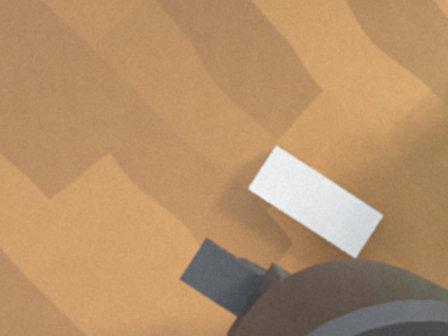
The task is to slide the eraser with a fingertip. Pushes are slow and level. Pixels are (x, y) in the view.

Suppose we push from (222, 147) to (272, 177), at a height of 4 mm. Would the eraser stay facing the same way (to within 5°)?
Yes
